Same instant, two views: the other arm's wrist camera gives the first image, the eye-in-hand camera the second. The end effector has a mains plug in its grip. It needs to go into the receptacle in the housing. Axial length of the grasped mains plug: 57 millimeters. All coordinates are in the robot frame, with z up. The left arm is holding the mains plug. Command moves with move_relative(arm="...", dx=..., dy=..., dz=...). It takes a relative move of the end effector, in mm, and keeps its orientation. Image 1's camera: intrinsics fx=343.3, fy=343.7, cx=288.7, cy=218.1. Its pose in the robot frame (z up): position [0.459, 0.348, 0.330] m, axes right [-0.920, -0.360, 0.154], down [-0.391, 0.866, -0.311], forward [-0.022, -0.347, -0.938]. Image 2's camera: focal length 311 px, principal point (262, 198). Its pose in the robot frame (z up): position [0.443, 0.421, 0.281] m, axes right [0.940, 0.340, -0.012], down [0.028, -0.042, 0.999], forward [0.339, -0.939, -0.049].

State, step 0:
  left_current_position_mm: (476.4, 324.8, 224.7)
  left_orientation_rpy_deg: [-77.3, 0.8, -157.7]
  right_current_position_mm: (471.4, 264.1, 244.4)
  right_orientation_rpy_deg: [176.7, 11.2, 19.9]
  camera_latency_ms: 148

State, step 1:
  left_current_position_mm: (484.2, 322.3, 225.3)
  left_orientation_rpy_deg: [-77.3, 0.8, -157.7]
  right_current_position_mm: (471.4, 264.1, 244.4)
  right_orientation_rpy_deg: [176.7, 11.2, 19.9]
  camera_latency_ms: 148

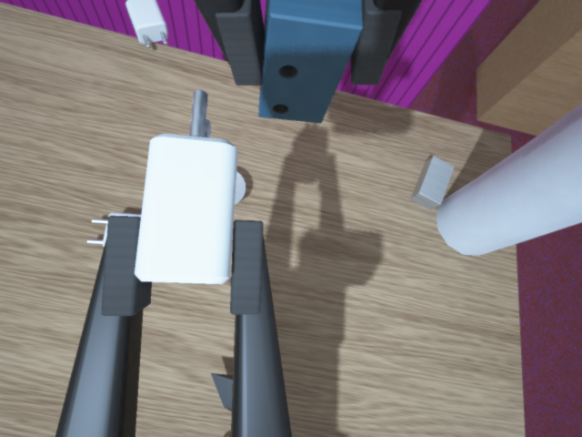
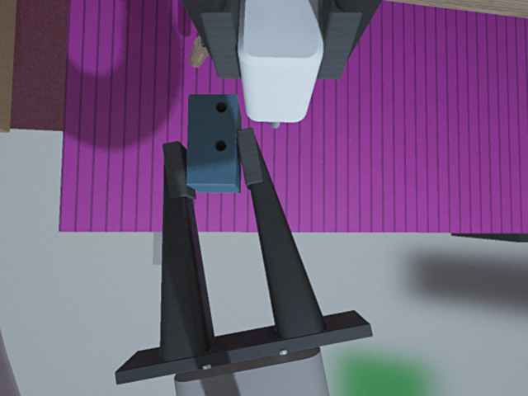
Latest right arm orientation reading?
[176.7, 11.2, 19.9]

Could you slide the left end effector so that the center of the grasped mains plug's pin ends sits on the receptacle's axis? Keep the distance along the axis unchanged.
move_relative(arm="left", dx=-24.3, dy=-8.6, dz=9.4)
